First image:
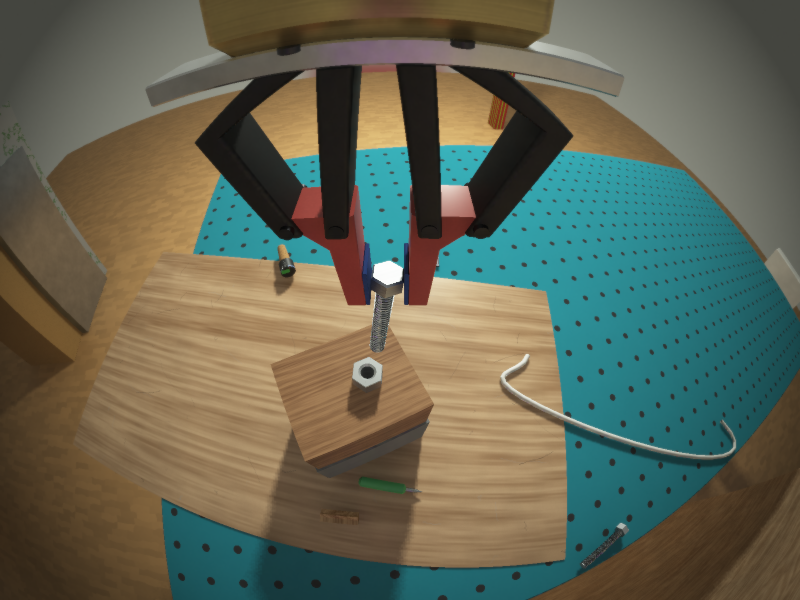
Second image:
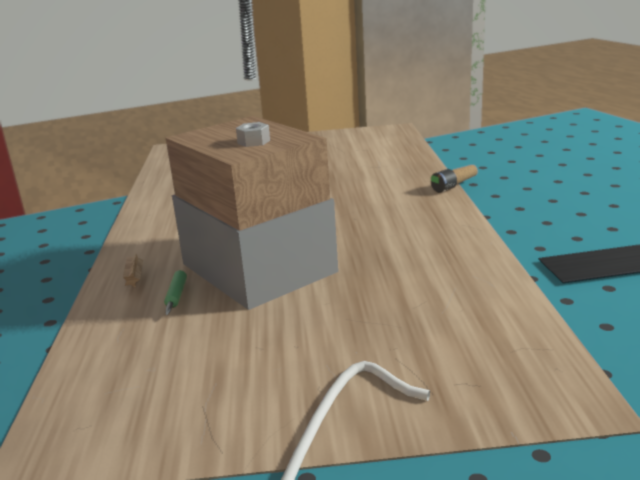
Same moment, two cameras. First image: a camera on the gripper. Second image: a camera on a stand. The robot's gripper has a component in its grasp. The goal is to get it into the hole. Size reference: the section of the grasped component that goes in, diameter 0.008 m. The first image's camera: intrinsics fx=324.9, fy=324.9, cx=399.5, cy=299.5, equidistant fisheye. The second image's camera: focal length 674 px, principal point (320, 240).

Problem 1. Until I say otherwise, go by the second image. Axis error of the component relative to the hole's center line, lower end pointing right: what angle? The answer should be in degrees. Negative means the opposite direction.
-2
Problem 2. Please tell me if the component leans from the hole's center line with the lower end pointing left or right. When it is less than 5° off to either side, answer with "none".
none
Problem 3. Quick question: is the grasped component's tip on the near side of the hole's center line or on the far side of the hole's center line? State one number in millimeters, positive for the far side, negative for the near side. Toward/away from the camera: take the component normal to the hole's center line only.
-6
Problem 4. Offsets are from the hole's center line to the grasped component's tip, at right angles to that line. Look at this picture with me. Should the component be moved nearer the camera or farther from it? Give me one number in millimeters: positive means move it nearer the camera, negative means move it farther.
-6 mm
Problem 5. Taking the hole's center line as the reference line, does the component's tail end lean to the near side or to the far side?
near side
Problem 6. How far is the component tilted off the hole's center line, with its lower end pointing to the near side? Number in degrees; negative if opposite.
-5
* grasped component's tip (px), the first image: (377, 346)
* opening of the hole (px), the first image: (367, 371)
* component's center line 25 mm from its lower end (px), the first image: (381, 319)
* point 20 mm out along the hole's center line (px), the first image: (365, 357)
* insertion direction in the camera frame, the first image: [-0.04, 0.59, 0.81]
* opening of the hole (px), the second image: (252, 126)
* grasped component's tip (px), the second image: (250, 78)
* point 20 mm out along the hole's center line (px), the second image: (248, 94)
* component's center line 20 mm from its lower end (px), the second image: (247, 44)
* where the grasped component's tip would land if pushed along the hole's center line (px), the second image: (255, 128)
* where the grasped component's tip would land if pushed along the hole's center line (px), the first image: (378, 369)
